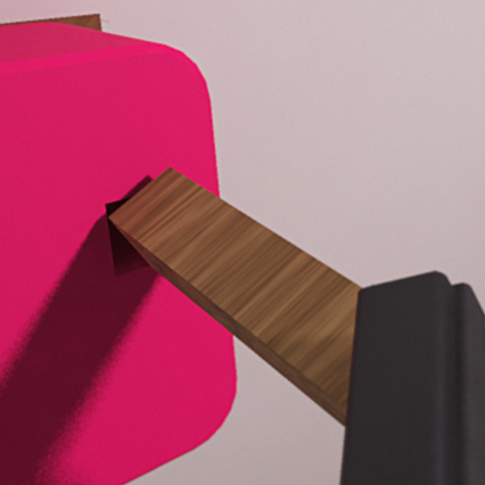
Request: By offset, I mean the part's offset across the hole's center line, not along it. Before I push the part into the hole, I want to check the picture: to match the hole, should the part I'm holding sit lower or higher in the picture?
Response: lower

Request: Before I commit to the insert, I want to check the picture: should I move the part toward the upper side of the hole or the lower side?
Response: Move it toward the lower side in the picture.

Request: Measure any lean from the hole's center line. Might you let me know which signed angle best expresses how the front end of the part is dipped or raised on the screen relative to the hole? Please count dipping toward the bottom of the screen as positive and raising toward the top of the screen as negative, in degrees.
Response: -7°

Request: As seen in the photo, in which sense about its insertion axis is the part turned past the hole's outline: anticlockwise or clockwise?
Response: anticlockwise

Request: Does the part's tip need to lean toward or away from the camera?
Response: It needs to lean toward the camera.

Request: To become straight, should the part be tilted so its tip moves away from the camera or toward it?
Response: It should be tilted so its tip moves toward the camera.

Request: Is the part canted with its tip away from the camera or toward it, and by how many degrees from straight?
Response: Tip away from the camera, 5°
